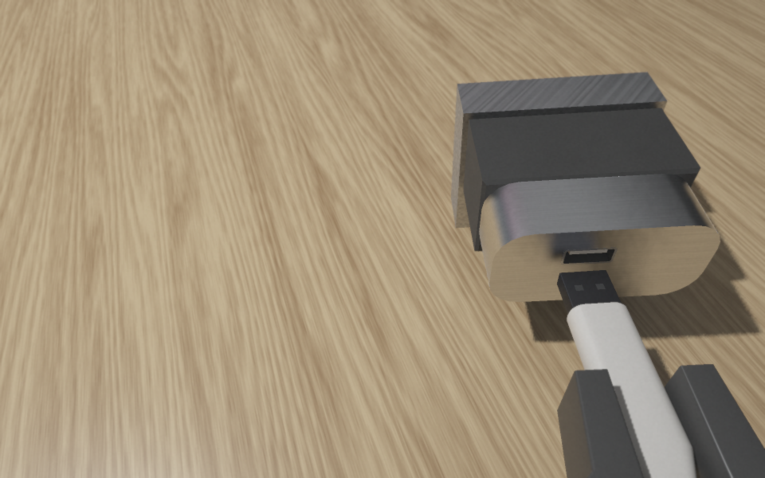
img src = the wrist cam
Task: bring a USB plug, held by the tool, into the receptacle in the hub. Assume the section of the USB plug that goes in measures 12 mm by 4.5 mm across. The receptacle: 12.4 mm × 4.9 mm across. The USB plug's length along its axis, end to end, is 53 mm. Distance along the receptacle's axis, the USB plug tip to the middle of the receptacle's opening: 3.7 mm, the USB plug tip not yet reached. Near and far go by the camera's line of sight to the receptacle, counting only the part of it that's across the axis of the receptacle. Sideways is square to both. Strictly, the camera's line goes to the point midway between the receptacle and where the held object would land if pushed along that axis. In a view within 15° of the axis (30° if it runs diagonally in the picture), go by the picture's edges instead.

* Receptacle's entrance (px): (588, 256)
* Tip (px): (580, 276)
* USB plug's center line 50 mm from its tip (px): (660, 468)
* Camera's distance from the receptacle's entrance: 14.6 cm
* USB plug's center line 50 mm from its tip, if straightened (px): (650, 475)
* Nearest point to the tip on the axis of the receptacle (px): (592, 267)
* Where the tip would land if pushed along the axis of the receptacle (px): (577, 265)
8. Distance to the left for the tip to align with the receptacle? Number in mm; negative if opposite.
-3.4
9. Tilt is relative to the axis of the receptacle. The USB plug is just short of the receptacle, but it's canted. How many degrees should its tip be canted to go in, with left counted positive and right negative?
-2°
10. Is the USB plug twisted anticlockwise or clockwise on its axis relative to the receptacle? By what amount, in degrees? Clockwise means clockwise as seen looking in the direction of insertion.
0 degrees
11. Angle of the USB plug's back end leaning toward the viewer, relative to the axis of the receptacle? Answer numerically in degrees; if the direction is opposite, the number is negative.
4
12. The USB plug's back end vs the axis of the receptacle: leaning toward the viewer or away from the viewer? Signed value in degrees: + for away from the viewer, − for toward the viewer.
-4
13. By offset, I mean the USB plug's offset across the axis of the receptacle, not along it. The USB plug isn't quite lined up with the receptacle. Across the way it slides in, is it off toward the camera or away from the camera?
away
